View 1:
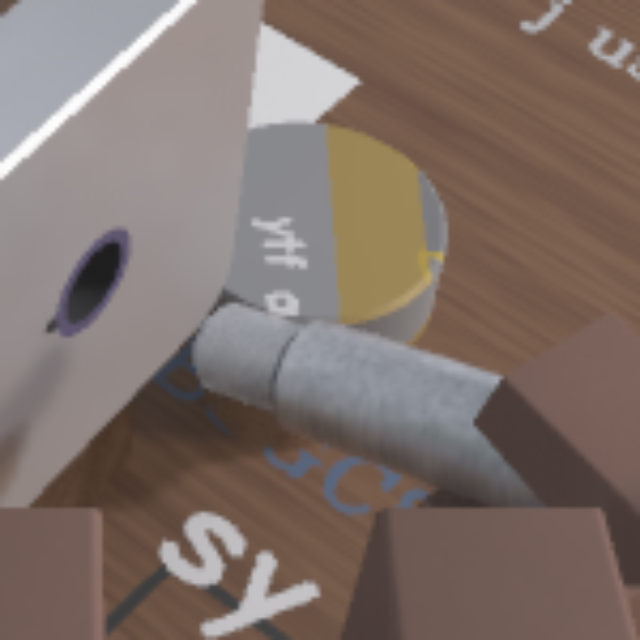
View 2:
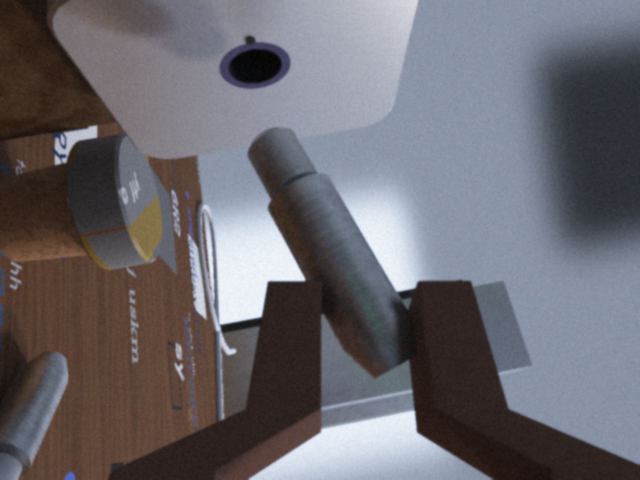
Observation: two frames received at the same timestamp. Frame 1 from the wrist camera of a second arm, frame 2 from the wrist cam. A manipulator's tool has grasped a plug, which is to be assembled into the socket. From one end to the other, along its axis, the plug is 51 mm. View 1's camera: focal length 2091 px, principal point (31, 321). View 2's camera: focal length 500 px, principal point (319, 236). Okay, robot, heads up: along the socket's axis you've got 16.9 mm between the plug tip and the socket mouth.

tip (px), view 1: (212, 342)
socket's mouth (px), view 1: (93, 282)
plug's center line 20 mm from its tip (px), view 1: (352, 391)
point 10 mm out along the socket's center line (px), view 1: (159, 321)
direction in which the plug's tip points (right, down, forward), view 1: [-0.75, -0.27, 0.61]
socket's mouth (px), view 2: (255, 66)
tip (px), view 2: (267, 139)
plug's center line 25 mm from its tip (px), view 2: (325, 241)
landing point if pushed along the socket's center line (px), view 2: (255, 70)
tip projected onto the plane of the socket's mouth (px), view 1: (100, 276)

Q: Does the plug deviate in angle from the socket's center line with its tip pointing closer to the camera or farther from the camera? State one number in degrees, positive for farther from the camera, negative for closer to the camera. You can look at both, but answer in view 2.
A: +1

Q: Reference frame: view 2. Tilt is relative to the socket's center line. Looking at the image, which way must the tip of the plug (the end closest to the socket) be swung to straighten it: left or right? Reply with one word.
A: right

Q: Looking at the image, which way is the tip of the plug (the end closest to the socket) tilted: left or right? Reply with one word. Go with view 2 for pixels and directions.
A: left

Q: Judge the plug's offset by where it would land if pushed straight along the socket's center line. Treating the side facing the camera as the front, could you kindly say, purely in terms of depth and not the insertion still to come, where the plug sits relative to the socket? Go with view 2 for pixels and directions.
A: Behind it

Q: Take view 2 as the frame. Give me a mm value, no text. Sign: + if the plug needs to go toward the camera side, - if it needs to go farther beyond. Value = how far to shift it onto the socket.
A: 1.4

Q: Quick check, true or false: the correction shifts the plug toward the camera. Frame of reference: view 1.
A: True
